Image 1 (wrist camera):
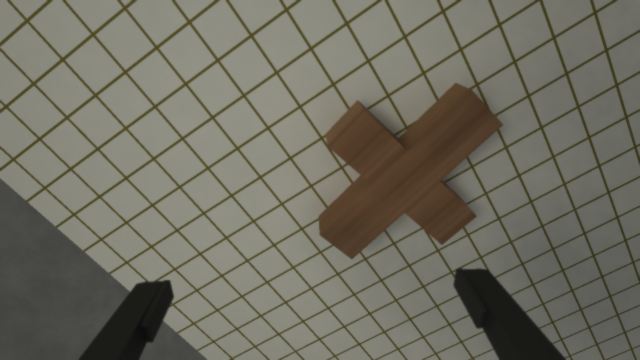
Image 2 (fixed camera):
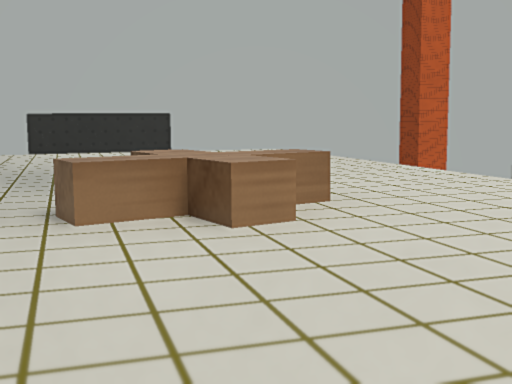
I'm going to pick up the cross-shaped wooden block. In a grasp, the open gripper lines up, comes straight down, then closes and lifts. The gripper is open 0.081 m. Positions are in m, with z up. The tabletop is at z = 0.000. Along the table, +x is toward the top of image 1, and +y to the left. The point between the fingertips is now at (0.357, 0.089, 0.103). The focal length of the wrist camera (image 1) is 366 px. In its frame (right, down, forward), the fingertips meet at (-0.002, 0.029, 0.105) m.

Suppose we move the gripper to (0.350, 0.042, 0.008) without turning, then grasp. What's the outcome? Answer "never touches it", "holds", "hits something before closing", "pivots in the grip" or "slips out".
holds

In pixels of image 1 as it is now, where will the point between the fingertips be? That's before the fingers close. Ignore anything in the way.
(398, 172)

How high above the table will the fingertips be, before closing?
0.008 m
